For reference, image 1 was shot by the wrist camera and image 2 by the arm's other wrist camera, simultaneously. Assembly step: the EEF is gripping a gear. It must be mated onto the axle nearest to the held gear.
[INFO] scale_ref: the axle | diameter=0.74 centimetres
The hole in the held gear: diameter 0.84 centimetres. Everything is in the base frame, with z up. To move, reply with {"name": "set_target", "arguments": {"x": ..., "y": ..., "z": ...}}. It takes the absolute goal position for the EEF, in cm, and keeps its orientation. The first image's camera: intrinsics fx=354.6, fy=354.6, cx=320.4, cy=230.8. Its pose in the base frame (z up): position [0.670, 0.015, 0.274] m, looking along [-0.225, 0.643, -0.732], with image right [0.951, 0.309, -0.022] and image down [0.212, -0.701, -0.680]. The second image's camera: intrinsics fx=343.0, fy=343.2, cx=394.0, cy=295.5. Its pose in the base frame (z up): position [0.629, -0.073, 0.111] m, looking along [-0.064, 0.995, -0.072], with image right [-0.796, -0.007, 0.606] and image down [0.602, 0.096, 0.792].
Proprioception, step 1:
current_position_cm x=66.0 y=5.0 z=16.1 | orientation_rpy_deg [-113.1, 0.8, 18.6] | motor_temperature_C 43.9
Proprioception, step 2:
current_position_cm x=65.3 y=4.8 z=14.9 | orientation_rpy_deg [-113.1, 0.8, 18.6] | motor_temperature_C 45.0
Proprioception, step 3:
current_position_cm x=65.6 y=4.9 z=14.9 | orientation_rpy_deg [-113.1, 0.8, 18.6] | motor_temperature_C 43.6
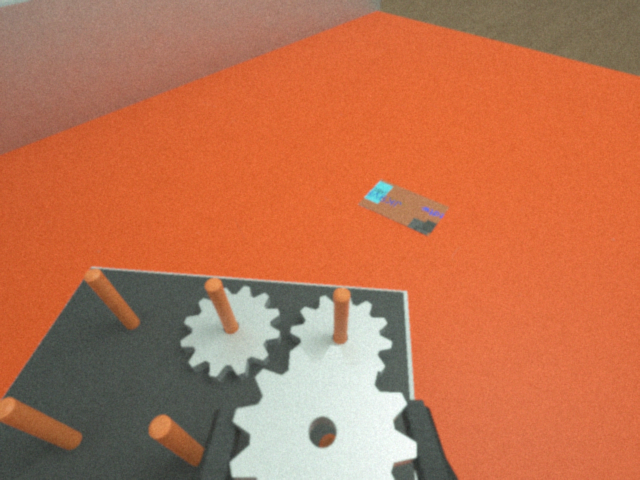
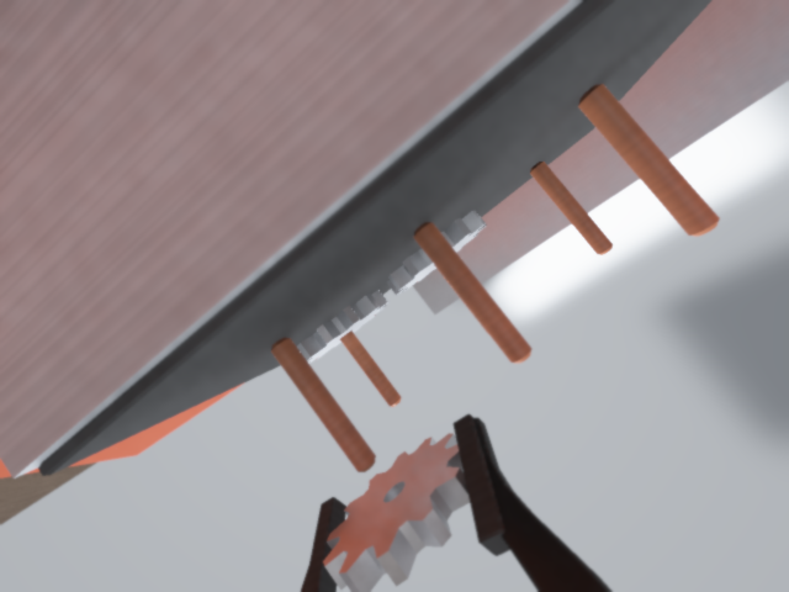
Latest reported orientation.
[-113.1, 0.8, 18.6]
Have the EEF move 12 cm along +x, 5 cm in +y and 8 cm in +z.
{"name": "set_target", "arguments": {"x": 77.6, "y": 9.9, "z": 22.9}}
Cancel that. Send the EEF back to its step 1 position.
{"name": "set_target", "arguments": {"x": 66.0, "y": 5.0, "z": 16.1}}
